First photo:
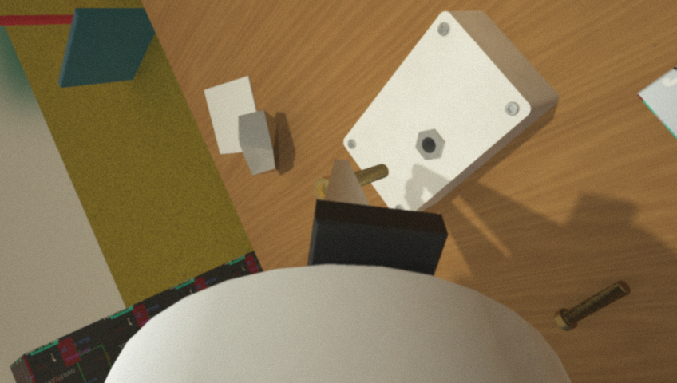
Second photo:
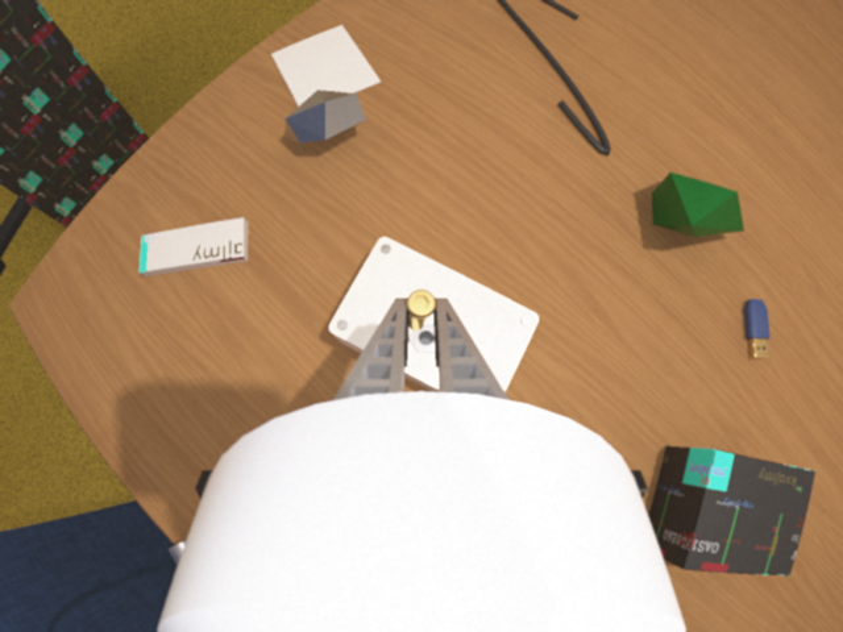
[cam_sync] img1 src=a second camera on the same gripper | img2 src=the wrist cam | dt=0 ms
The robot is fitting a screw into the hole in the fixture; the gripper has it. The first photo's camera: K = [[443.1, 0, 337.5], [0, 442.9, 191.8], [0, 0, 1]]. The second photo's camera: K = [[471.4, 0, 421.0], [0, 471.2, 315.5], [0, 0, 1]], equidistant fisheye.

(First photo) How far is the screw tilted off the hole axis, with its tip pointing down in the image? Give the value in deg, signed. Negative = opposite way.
2
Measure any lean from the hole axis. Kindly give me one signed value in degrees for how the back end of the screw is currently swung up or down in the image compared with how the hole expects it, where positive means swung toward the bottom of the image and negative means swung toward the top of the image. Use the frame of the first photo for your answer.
-2°
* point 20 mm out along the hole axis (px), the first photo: [401, 155]
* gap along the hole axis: 29.1 mm
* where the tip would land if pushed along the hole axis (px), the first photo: [424, 154]
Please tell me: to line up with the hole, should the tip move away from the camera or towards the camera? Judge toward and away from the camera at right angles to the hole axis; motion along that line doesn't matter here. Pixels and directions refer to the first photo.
towards
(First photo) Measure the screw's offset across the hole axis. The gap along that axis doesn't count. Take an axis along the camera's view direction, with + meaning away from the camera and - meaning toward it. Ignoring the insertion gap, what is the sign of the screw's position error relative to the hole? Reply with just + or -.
+
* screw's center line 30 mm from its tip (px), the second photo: [420, 305]
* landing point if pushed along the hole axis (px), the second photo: [415, 336]
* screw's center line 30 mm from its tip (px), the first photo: [330, 188]
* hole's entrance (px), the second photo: [426, 338]
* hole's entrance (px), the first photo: [428, 145]
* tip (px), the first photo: [383, 170]
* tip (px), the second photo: [416, 323]
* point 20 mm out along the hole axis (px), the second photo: [427, 329]
